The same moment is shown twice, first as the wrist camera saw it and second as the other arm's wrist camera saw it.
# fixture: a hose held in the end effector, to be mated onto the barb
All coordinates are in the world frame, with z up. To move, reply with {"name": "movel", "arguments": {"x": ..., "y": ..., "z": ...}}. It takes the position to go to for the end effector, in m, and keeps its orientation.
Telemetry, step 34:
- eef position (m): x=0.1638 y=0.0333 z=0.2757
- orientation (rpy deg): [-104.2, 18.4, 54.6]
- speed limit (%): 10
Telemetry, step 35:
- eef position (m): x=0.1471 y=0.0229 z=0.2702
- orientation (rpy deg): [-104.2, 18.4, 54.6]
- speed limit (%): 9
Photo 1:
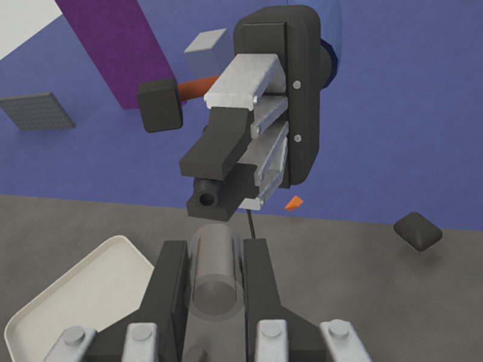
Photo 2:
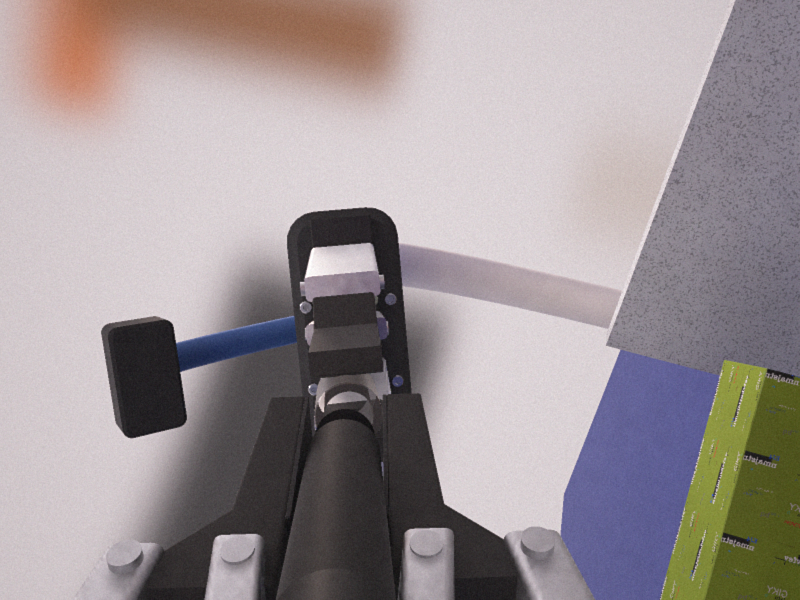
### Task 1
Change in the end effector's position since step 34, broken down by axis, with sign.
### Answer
x=-0.0167 y=-0.0104 z=-0.0055
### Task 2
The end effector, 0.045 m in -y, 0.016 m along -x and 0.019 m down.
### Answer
{"name": "movel", "arguments": {"x": 0.1311, "y": -0.0221, "z": 0.2512}}
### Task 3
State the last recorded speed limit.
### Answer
9%
